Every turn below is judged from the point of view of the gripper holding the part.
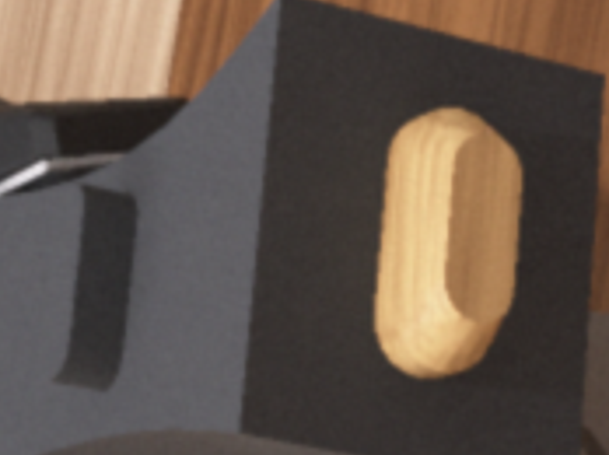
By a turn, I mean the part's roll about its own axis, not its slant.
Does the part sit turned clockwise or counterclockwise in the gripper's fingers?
Counterclockwise
